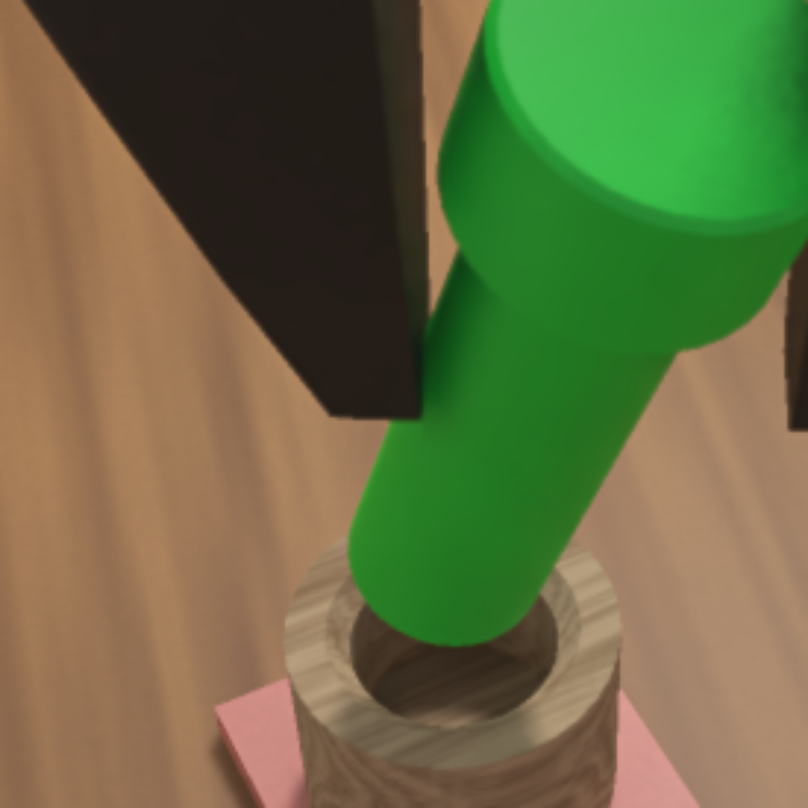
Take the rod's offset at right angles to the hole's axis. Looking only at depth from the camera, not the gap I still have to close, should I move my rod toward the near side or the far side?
Toward the far side.

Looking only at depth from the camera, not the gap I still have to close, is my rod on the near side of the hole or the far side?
It's on the near side.

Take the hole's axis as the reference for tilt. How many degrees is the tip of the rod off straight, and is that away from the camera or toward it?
13°, away from the camera

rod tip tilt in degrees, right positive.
-14
